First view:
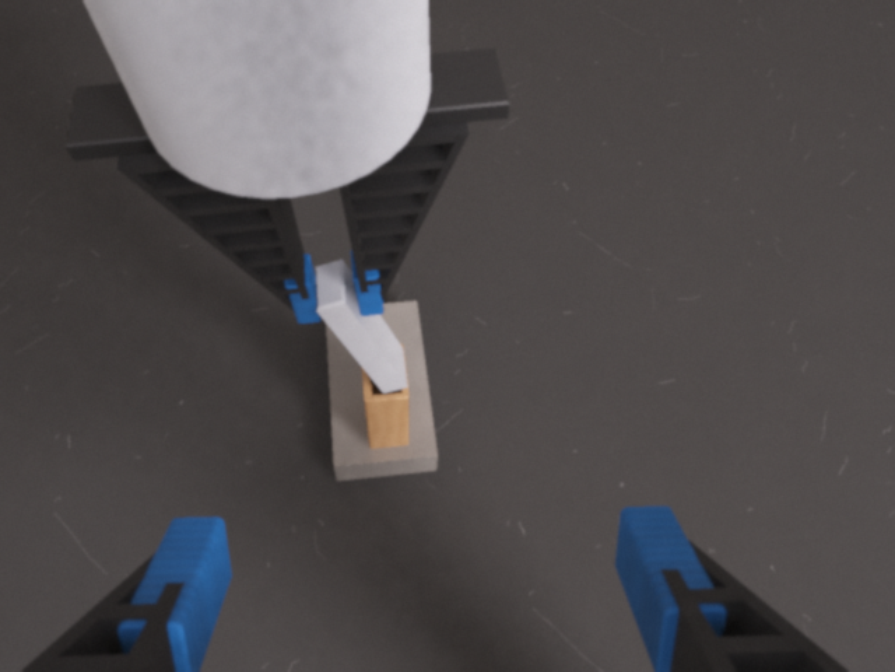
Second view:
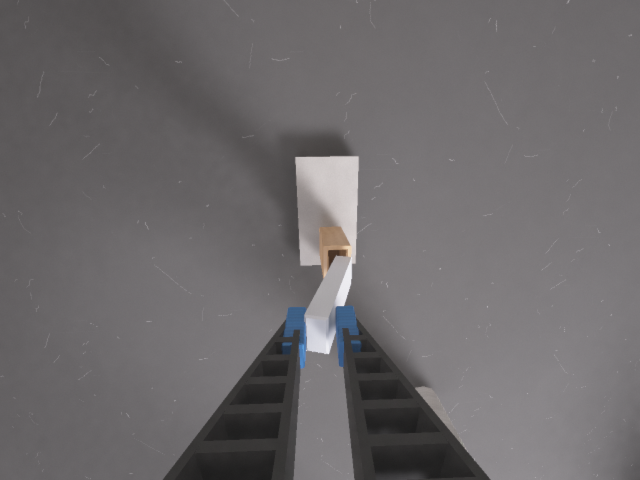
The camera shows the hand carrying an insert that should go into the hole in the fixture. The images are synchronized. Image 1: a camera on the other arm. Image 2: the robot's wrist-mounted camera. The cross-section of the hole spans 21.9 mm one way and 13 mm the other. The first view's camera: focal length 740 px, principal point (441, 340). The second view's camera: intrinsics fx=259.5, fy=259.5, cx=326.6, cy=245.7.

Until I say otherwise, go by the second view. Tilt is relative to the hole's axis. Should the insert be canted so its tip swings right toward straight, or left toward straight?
Left

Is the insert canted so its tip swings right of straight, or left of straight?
Right

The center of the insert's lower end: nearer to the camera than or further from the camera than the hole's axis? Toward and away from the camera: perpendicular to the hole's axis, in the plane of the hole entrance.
further

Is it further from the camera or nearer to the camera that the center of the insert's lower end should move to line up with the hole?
nearer

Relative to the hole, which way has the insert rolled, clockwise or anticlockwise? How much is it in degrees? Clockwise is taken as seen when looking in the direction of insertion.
0.0°

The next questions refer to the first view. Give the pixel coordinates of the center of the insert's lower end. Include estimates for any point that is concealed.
(394, 371)

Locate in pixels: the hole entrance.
(384, 371)

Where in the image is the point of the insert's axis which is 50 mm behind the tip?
(352, 316)

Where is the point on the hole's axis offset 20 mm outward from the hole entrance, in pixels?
(382, 348)

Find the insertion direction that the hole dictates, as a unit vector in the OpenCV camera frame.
[-0.04, 0.53, 0.84]

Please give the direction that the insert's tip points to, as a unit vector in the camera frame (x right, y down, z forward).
[0.27, 0.47, 0.84]

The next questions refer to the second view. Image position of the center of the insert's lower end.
(343, 268)

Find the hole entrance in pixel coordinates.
(337, 264)

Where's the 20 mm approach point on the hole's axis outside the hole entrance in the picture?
(341, 276)

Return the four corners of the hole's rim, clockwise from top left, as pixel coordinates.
(328, 250), (346, 250), (346, 277), (328, 278)

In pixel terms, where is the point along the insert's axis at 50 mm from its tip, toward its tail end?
(328, 307)

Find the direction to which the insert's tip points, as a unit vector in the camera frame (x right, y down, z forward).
[0.23, -0.33, 0.91]

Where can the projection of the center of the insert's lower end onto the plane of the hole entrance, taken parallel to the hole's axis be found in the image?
(343, 267)

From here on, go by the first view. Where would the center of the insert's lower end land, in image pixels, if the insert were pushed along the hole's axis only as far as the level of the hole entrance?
(394, 374)
